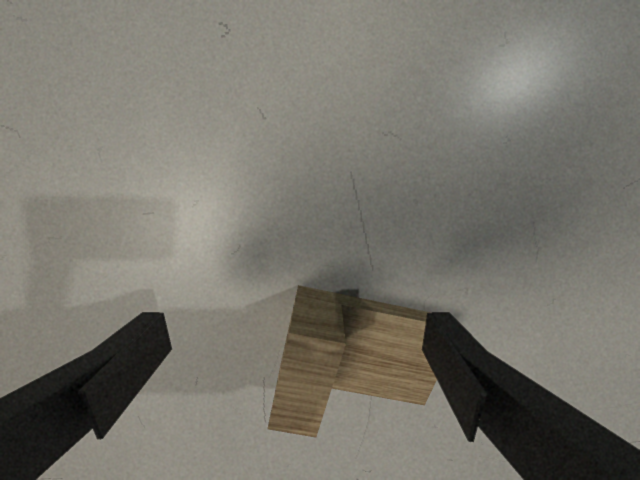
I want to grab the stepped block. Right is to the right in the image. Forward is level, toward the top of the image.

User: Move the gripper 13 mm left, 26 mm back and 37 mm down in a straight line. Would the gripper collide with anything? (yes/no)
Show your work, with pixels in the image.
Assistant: Path of the gripper's tip: [295, 331] to [279, 325]
Height above the table: 37 mm to -1 mm
After 34 mm, a finger hits the stepped block at [381, 313].
Answer: yes
